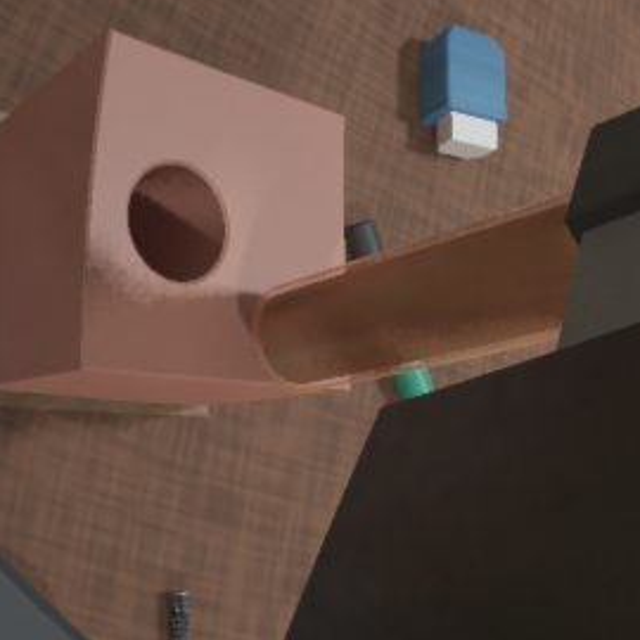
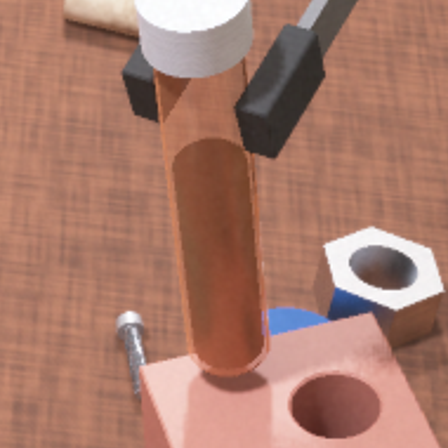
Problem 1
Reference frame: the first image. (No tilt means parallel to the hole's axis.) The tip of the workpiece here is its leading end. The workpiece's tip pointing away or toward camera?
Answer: toward
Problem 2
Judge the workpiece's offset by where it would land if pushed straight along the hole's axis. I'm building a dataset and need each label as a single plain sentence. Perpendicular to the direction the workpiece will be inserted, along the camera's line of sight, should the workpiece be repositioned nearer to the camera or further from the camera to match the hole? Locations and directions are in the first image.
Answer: It should be repositioned nearer to the camera.
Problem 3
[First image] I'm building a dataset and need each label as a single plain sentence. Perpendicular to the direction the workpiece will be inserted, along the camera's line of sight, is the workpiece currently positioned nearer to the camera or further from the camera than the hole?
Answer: It is positioned further from the camera.
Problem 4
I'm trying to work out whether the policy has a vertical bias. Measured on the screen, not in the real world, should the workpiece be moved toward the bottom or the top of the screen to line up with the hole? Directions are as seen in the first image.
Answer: Top
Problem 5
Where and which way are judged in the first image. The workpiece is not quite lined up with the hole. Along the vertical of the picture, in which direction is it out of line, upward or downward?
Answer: Downward
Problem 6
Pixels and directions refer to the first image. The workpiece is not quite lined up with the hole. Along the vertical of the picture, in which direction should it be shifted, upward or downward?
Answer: Upward
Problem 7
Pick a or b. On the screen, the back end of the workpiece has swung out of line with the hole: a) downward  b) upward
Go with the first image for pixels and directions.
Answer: b
